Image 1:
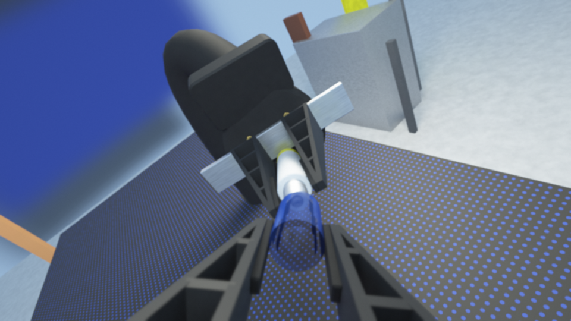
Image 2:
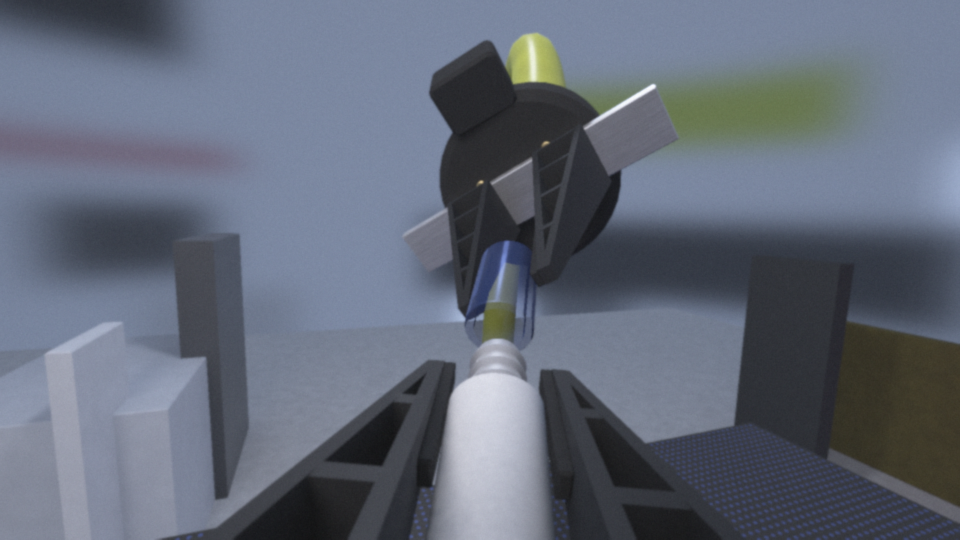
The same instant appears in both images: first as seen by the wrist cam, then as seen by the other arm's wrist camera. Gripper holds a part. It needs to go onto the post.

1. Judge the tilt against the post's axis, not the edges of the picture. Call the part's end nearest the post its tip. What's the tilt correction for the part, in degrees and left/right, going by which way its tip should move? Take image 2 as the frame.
4.3° right
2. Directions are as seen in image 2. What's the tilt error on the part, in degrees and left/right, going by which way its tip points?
4.3° left
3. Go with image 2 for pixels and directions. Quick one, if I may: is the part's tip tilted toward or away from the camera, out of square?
Away
